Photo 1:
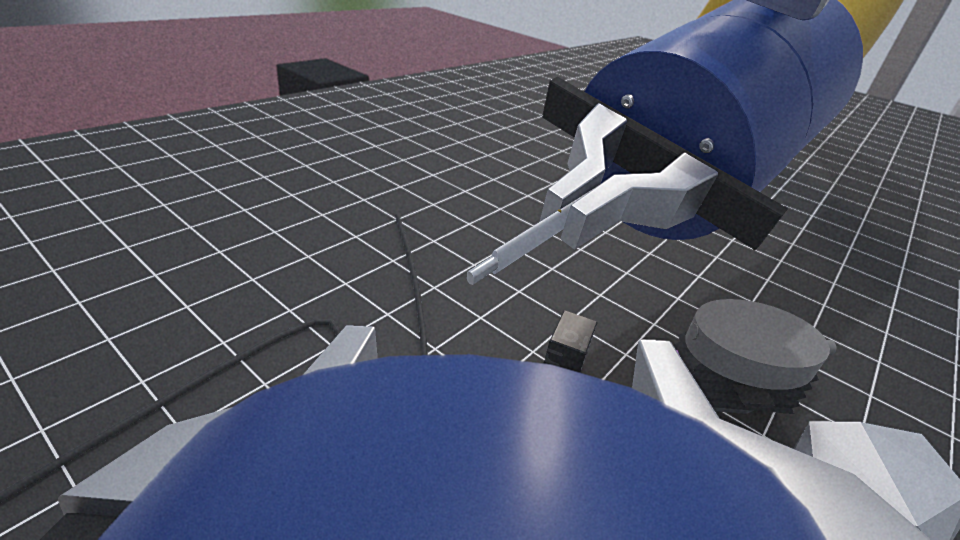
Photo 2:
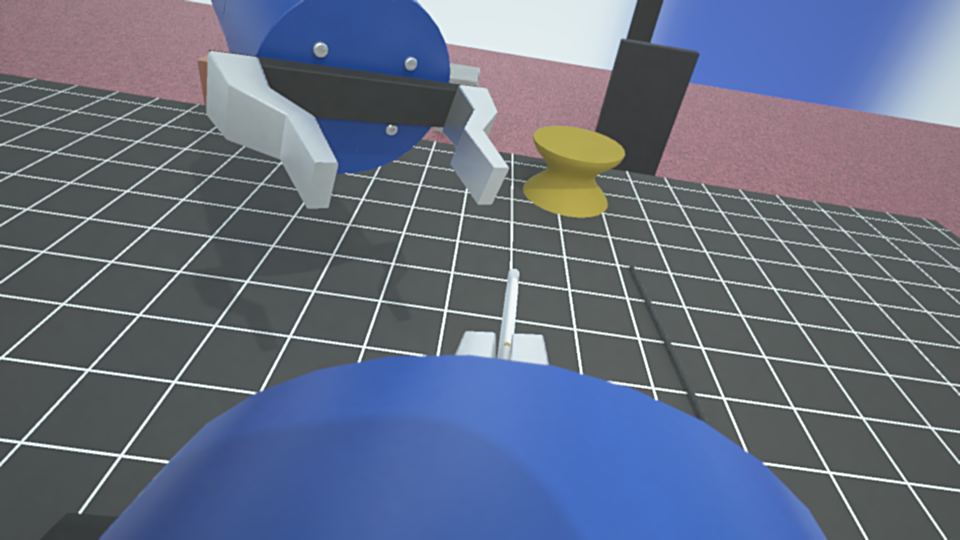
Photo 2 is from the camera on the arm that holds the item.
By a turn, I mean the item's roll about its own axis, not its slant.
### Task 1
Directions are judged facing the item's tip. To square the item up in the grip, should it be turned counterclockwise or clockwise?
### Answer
clockwise
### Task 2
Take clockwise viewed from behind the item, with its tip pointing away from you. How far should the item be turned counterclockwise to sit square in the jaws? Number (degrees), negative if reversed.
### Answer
8
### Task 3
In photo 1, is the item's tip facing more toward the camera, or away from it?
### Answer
toward
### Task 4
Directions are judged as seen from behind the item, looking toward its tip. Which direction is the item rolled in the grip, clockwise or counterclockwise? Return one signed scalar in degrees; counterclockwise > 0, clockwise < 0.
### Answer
-8
